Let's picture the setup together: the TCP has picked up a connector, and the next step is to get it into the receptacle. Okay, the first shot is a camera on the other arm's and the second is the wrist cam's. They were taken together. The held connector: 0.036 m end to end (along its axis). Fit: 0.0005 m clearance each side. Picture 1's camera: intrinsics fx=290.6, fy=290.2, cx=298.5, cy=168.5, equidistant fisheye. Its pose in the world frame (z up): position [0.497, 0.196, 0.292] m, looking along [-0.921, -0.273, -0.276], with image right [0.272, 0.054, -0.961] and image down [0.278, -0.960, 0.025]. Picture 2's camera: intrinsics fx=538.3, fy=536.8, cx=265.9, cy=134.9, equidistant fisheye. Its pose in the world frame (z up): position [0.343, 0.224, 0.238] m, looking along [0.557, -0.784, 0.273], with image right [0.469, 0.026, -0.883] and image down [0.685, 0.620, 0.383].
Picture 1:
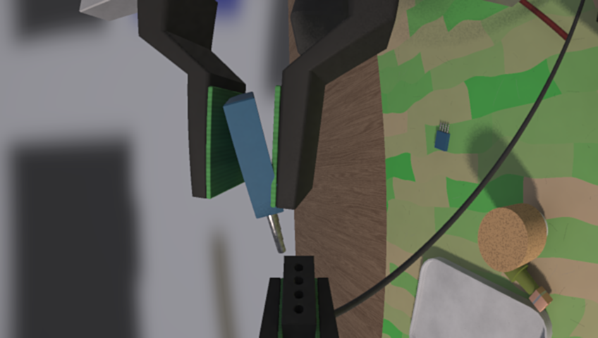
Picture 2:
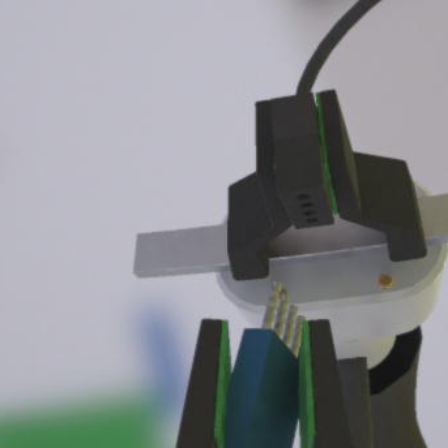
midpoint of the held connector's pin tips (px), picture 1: [278, 234]
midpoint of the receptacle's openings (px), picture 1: [299, 287]
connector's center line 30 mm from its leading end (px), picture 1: [247, 123]
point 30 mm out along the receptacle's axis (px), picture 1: [299, 224]
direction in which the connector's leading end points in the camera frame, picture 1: [0.21, 0.92, 0.34]
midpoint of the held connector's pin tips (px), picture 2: [289, 301]
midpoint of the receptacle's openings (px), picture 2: [308, 209]
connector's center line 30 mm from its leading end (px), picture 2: [258, 434]
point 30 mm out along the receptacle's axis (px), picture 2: [319, 337]
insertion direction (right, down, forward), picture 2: [-0.05, -0.86, 0.50]
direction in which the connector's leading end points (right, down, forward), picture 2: [0.22, -0.70, 0.68]
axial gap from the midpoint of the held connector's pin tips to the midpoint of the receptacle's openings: 22 mm
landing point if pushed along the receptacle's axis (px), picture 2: [283, 207]
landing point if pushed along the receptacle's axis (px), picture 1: [282, 278]
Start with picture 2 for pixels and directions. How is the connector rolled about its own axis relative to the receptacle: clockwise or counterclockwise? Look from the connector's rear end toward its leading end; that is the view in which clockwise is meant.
counterclockwise
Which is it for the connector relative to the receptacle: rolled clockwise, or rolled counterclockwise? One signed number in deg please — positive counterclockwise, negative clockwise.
12
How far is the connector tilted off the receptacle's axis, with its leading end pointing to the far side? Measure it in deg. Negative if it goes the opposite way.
15
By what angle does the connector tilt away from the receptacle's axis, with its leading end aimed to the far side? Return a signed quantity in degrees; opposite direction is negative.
15
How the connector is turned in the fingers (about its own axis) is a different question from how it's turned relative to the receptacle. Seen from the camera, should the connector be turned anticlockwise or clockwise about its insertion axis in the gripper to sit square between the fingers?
Clockwise
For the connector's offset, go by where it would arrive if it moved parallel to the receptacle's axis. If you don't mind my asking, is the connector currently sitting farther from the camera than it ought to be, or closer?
closer
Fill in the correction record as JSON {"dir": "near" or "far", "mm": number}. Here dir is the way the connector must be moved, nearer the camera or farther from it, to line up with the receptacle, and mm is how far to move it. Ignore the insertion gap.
{"dir": "far", "mm": 3}
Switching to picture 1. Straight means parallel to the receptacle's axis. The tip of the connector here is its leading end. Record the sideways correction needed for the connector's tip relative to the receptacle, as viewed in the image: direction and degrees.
Left, 11°
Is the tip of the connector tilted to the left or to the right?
The tip is tilted to the right.
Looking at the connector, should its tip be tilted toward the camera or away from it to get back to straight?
away
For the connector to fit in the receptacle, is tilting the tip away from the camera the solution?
Yes
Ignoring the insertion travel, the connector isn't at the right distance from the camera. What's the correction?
Bring it closer to the camera.
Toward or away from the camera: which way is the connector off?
Away from the camera
